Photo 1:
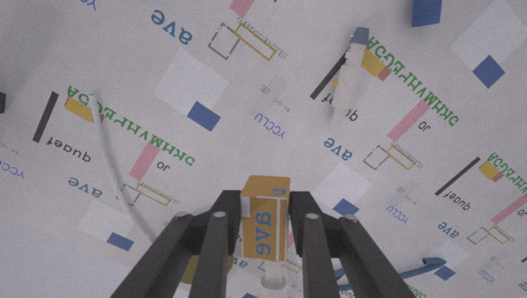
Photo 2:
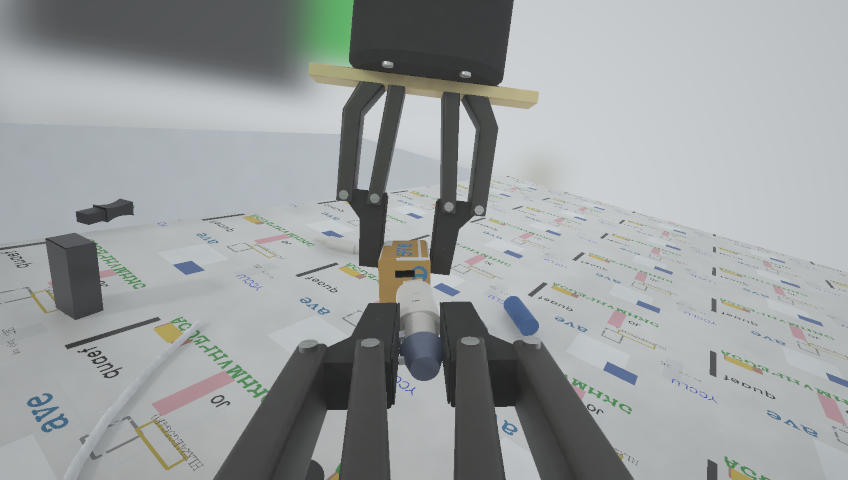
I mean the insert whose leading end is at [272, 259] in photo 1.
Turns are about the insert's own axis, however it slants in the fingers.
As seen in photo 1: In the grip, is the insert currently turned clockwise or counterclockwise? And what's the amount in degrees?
clockwise, 6 deg
